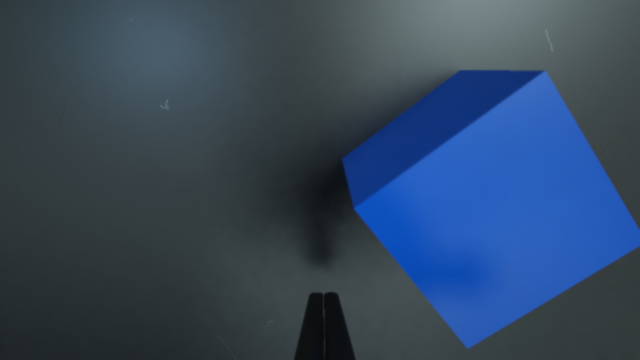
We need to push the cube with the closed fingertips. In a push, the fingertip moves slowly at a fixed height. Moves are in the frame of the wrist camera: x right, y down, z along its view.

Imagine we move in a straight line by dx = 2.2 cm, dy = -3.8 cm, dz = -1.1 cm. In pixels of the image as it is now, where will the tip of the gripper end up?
[397, 187]

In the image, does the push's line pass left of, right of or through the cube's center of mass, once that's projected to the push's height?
Left of it

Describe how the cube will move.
It slides, and turns clockwise by about 15° (seen from above).

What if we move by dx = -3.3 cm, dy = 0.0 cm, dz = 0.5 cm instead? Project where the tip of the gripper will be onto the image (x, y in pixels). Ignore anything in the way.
[229, 294]

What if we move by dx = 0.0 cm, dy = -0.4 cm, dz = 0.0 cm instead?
[322, 288]

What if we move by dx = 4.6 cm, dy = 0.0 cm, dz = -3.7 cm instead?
[521, 349]
